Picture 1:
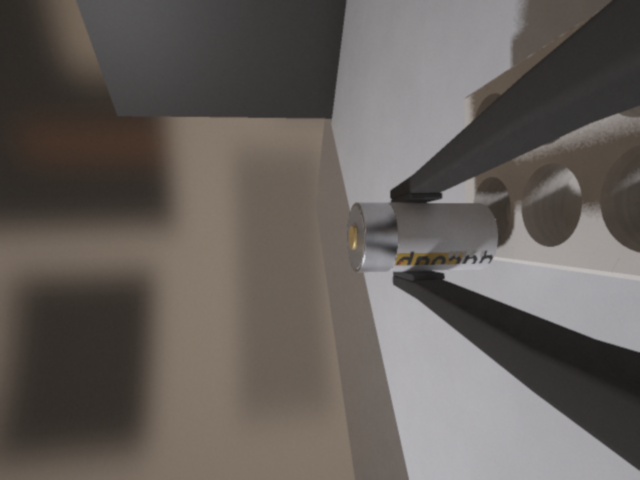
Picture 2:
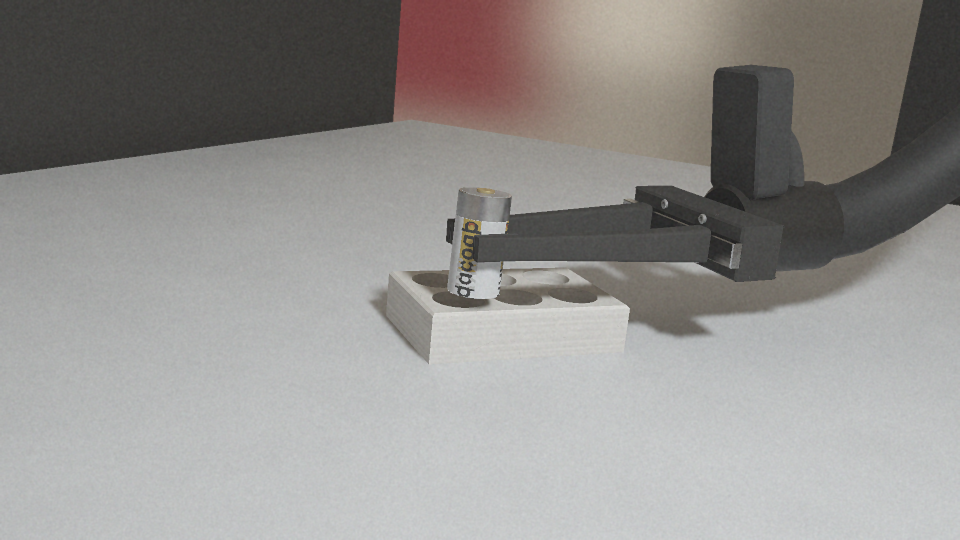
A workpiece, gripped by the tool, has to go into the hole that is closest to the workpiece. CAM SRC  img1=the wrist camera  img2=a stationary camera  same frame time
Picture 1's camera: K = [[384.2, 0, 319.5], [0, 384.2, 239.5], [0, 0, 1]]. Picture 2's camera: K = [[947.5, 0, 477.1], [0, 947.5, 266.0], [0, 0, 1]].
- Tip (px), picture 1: (478, 236)
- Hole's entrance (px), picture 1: (490, 210)
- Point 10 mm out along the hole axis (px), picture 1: (466, 210)
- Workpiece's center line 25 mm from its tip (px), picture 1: (418, 236)
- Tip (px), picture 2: (473, 291)
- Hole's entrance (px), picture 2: (458, 299)
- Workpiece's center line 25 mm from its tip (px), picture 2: (479, 242)
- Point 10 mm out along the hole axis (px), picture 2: (460, 280)
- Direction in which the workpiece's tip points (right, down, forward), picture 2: [-0.12, 0.96, 0.24]
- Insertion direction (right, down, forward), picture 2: [-0.09, 0.96, 0.27]
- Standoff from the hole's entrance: 7.2 mm
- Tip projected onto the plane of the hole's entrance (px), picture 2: (471, 305)
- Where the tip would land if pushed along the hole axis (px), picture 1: (495, 235)
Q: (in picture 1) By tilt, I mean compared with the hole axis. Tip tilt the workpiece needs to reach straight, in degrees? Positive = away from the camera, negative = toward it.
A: -2°
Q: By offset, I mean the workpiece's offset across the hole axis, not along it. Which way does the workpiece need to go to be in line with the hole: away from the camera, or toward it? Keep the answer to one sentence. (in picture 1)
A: It needs to go away from the camera.
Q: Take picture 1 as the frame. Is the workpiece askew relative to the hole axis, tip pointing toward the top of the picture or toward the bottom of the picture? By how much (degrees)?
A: 1 degree down
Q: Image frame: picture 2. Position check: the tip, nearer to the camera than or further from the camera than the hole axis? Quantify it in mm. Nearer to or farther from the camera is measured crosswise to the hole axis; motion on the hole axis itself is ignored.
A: 8.2 mm nearer
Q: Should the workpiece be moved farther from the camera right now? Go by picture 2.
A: Yes
